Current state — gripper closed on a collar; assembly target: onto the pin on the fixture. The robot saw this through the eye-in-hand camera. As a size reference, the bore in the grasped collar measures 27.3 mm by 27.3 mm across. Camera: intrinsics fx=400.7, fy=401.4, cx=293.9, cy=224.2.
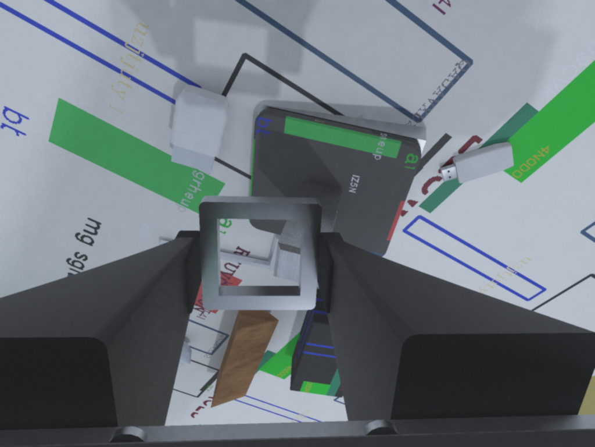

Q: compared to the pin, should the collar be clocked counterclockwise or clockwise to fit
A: clockwise
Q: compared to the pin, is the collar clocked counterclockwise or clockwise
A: counterclockwise
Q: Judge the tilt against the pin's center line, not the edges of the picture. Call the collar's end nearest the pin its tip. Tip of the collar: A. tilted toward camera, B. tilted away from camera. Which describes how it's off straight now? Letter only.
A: B
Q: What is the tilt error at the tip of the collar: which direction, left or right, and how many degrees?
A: Left, 11°
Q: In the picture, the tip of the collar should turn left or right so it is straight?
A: right
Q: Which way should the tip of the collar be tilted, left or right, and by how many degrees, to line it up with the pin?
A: Right, 11 degrees
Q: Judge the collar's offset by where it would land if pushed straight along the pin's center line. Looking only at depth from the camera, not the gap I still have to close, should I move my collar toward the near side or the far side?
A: Toward the far side.
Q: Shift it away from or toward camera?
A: Away
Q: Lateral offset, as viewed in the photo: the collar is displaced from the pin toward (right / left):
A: Left
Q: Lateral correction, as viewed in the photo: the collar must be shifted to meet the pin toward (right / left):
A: Right
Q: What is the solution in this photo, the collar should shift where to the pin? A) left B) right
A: B
